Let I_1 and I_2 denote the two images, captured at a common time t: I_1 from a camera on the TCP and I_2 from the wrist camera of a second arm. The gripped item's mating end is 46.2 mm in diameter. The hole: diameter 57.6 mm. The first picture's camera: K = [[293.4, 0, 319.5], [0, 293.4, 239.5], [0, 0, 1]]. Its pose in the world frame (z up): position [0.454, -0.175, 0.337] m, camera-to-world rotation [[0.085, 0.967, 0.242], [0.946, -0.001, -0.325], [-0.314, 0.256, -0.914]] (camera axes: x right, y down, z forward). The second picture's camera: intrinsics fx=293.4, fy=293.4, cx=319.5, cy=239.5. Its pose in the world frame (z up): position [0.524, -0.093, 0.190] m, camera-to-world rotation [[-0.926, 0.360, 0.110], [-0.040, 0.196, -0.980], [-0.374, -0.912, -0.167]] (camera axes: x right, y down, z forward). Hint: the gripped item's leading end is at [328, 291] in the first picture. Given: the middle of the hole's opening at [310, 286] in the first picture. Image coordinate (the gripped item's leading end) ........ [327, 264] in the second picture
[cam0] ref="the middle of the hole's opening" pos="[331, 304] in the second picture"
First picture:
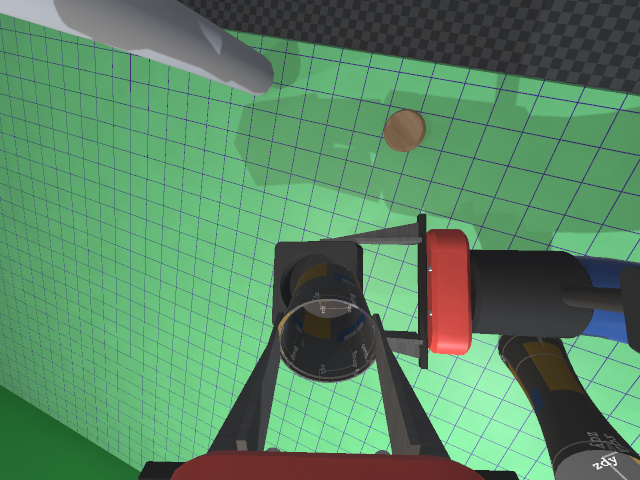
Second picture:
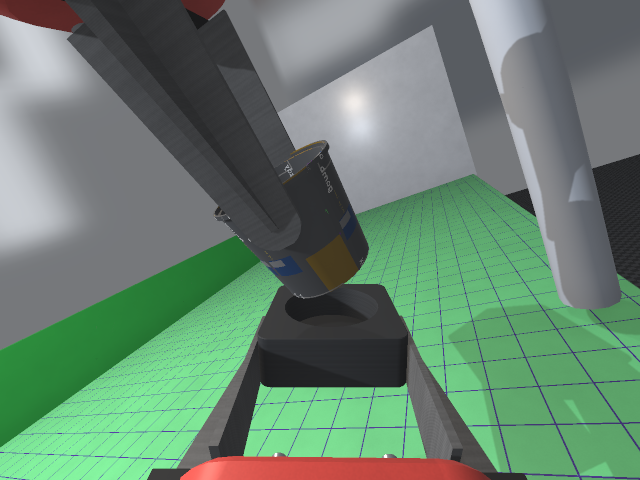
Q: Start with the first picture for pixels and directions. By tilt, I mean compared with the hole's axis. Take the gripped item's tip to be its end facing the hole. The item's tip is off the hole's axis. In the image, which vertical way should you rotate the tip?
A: Down
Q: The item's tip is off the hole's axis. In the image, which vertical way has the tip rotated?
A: Up
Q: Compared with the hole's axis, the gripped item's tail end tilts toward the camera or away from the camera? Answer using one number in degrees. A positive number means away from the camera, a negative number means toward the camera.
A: -11
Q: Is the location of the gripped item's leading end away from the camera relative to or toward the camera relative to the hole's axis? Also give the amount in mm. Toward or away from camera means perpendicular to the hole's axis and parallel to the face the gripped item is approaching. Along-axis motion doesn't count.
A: Toward, 25.3 mm
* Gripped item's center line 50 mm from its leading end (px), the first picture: [328, 340]
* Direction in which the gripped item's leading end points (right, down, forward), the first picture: [0.03, -0.38, 0.92]
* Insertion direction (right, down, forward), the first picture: [0.32, 0.10, 0.94]
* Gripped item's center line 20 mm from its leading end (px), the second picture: [307, 234]
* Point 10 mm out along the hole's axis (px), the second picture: [331, 289]
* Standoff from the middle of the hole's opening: 33.7 mm
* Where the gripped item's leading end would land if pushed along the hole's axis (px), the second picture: [328, 324]
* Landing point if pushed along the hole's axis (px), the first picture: [340, 289]
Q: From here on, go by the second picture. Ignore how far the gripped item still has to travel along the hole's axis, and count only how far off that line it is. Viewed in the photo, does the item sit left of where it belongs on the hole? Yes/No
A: Yes
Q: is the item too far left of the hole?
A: yes
